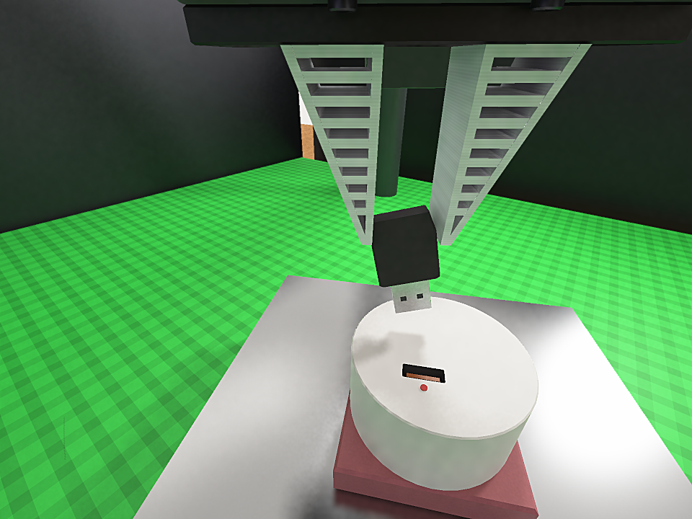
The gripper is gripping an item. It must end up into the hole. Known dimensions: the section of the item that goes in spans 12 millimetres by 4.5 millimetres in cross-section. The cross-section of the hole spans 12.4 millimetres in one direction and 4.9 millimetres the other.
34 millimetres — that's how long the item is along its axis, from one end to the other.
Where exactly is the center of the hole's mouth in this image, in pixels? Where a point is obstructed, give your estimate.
[423, 373]

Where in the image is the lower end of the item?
[412, 307]

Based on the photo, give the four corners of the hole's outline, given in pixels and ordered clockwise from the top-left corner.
[402, 363], [444, 369], [445, 383], [402, 376]

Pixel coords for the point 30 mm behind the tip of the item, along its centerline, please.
[401, 226]

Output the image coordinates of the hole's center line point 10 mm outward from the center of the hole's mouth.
[428, 349]

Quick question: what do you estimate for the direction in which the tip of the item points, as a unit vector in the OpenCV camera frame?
[0.21, 0.86, 0.46]

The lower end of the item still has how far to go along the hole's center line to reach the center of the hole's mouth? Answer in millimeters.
8.8 mm

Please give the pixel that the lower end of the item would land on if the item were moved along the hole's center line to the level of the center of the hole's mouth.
[409, 326]

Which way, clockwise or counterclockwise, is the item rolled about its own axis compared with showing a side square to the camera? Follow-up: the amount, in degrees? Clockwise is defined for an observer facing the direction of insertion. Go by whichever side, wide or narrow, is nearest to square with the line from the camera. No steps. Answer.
Counterclockwise, 4 deg

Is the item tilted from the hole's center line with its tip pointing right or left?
Right

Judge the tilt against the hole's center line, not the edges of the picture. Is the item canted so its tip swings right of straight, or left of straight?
Right

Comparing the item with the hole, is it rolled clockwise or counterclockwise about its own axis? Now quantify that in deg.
Counterclockwise, 10 deg

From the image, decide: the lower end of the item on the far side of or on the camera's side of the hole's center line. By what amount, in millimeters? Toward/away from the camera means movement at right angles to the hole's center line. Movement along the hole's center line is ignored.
Far side, 18.6 mm

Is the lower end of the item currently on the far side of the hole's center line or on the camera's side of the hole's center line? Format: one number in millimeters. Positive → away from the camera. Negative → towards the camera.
18.6

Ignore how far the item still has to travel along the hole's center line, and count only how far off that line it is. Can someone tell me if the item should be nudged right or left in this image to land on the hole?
It should be nudged right.

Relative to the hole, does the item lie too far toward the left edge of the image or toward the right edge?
It lies too far toward the left edge.

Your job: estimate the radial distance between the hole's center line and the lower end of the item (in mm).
19.8 mm
